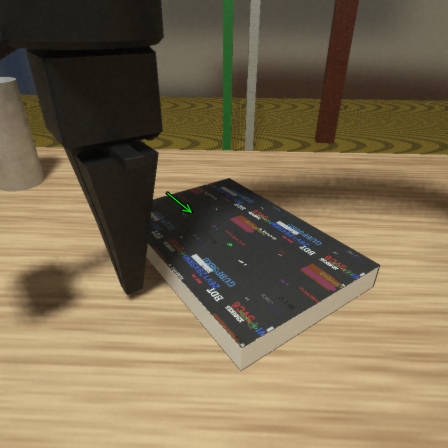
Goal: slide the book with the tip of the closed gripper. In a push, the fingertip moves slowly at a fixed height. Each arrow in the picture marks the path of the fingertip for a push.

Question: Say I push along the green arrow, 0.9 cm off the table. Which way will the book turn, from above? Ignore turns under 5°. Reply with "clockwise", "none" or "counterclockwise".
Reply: none
